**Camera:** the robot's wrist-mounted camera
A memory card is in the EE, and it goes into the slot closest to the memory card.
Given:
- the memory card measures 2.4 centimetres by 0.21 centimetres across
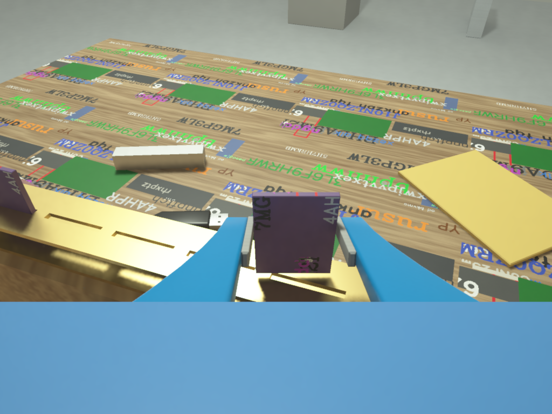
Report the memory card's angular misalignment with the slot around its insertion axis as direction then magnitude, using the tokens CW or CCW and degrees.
CCW 19
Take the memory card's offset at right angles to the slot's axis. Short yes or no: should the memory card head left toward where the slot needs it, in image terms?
No
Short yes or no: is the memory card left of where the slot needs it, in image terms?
Yes
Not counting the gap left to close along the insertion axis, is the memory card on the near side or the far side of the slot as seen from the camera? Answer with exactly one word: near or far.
far
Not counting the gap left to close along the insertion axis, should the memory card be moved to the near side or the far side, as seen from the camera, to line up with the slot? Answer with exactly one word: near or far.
near
